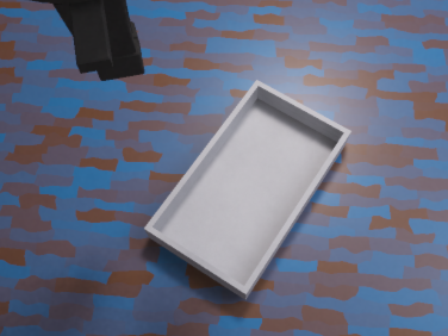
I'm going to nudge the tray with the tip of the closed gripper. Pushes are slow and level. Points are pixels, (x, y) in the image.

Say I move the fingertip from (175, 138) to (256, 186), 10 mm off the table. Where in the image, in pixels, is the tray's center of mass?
(251, 185)

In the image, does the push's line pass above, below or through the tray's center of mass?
Through it

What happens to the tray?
It slides along with almost no turn.
